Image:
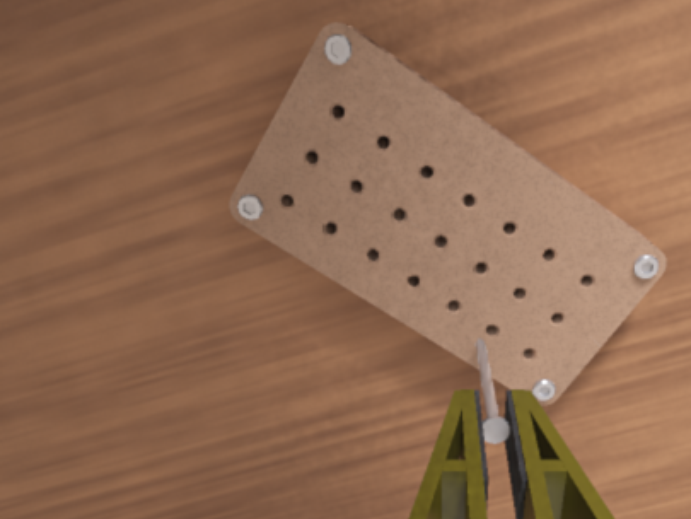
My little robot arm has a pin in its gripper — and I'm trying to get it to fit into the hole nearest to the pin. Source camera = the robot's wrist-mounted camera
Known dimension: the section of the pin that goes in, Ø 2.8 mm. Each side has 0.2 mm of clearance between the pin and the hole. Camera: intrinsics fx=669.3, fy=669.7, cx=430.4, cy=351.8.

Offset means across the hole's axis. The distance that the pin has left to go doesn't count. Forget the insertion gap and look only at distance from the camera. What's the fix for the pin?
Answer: Move it toward the camera.

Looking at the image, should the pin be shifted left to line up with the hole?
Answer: No
